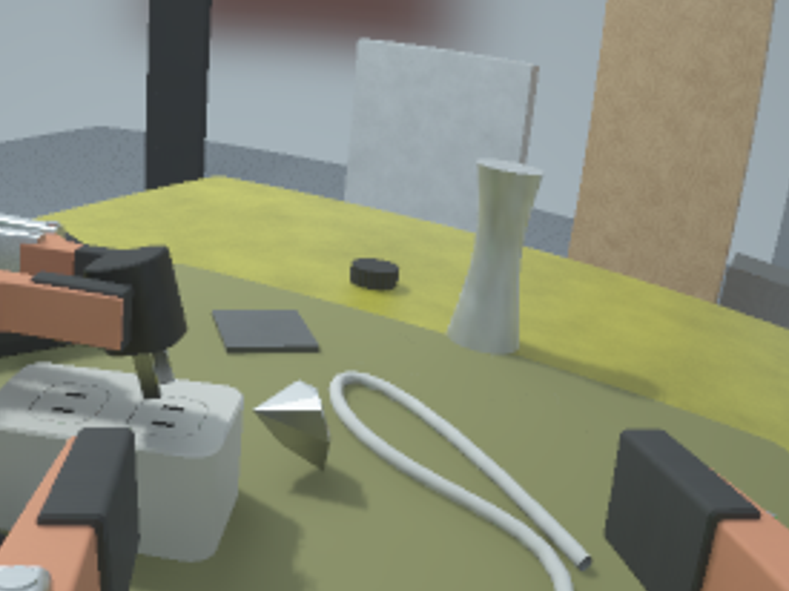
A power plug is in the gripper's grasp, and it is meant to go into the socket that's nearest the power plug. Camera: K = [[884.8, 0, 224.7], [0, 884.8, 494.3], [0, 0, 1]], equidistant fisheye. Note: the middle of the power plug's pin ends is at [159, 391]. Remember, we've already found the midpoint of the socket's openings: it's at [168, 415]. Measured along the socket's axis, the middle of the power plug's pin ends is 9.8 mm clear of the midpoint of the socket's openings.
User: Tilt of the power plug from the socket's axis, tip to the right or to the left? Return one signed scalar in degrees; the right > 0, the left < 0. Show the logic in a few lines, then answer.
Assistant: Tip at [159, 391]
30 mm back along its center line: [138, 306]
If it were straight, that would be at [160, 306]
The difference has a component of 22.8 px to the left
At about 3.12 px/mm, that's 22.8 / 3.12 = 7.3 mm
Its top leans asin(7.3 / 30) = 14° that way, so its tip points to the right
Final answer: 14
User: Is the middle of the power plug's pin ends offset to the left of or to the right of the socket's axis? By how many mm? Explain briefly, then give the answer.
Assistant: Tip at [159, 391], socket at [168, 415]
Gap along the axis ≈ 9.8 mm
Pushed straight in, it lands at [159, 417]
Its miss has a component of 9.1 px to the left
Scale that way ≈ 2.94 px/mm
Offset = 9.1 / 2.94 = 3.1 mm
Final answer: Left, 3.1 mm
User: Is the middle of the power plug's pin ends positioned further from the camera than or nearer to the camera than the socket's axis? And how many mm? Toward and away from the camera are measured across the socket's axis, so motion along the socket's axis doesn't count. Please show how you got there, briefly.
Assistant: Tip at [159, 391], socket at [168, 415]
Gap along the axis ≈ 9.8 mm
Pushed straight in, it lands at [159, 417]
Its miss has a component of 1.2 px nearer to the camera
Scale that way ≈ 1.33 px/mm
Offset = 1.2 / 1.33 = 0.9 mm
Final answer: Nearer, 0.9 mm
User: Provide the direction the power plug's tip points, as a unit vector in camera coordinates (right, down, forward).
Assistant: [0.20, 0.86, 0.46]
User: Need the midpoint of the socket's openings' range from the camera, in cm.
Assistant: 30.1 cm
